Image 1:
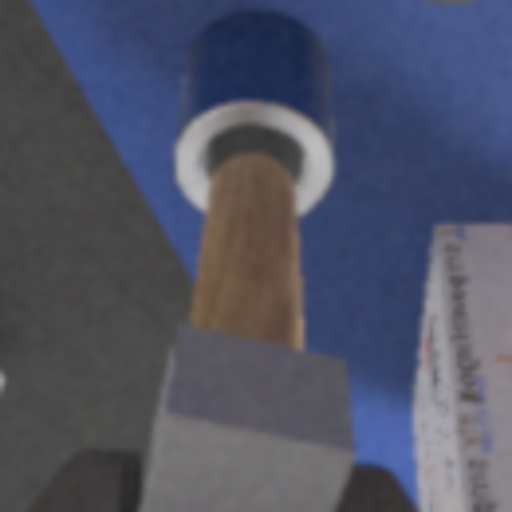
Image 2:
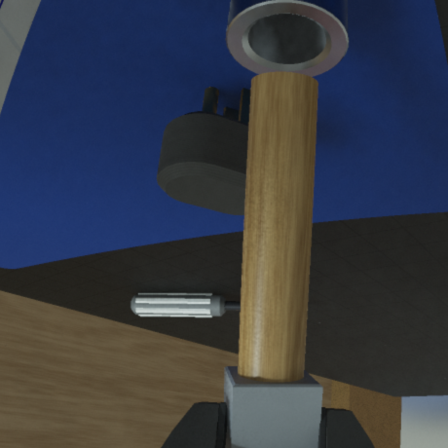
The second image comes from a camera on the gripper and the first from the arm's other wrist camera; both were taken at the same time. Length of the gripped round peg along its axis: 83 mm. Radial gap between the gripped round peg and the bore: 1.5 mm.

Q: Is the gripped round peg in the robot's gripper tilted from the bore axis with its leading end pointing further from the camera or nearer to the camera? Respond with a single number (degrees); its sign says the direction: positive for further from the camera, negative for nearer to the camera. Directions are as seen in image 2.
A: -21
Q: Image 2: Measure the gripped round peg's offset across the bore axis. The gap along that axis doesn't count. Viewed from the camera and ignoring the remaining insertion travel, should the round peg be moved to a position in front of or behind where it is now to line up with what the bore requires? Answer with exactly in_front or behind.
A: in_front
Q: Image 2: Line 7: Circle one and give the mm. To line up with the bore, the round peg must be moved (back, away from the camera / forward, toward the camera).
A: Forward, toward the camera, 2.6 mm
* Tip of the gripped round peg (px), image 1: (252, 195)
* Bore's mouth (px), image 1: (253, 169)
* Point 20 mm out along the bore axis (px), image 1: (249, 252)
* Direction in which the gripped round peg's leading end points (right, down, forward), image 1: [0.03, -0.53, 0.85]
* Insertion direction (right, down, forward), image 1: [0.04, -0.79, 0.61]
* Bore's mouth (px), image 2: (286, 43)
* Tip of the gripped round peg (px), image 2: (284, 82)
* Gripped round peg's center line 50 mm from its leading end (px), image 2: (274, 309)
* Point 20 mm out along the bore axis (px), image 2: (283, 113)
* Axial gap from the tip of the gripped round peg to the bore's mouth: 9.5 mm
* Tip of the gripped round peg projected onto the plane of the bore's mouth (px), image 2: (286, 51)
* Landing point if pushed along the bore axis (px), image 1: (253, 157)
